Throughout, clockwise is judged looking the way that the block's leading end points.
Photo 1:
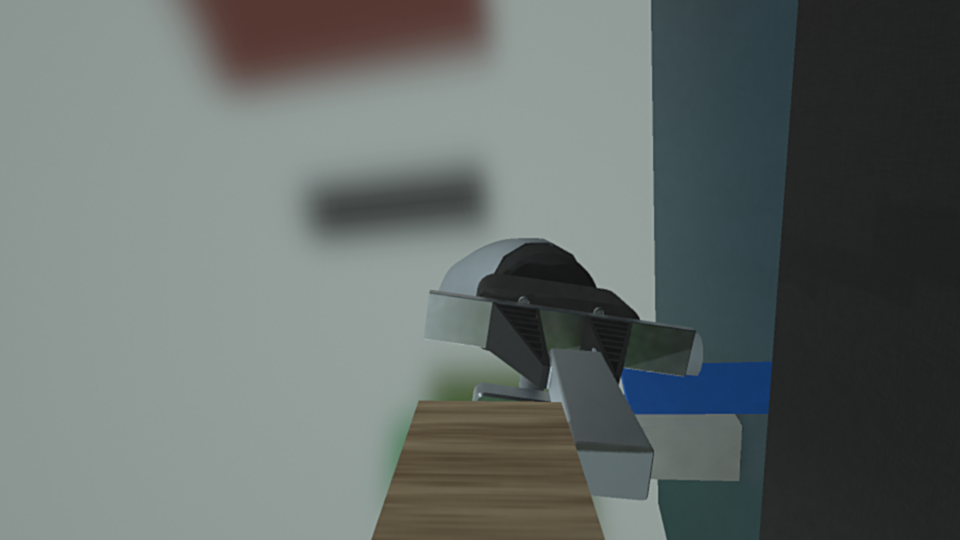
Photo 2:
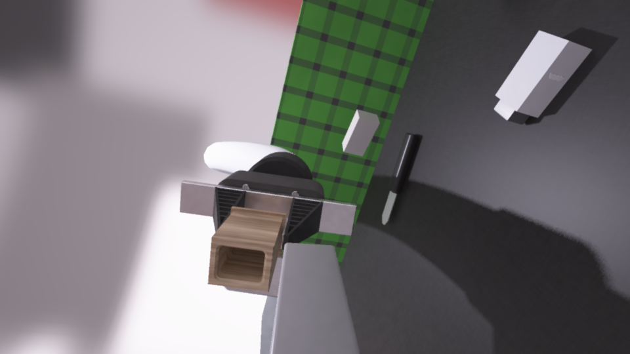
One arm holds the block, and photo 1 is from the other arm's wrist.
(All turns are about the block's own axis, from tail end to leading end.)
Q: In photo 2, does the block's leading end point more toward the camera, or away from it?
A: away
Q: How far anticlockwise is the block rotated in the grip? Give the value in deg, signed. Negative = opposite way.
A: -5
